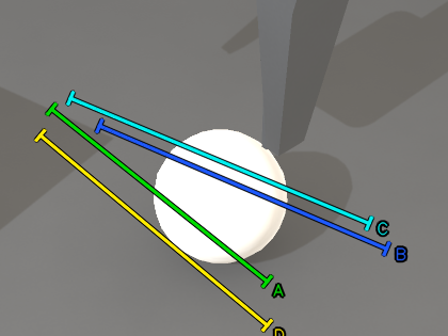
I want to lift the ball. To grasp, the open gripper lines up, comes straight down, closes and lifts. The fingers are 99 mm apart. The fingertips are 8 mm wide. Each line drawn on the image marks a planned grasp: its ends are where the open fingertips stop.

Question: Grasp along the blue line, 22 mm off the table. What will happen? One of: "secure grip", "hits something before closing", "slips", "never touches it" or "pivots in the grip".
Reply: secure grip
